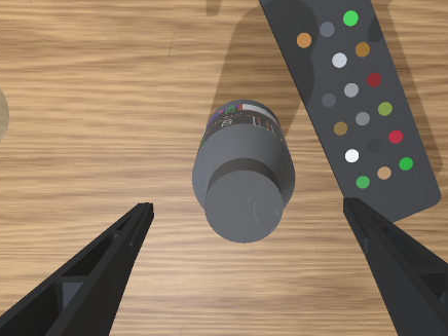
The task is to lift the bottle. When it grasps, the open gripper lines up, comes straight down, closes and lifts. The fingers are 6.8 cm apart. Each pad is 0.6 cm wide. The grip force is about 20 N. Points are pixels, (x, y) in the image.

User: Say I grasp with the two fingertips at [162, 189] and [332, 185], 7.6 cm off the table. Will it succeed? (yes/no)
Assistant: yes
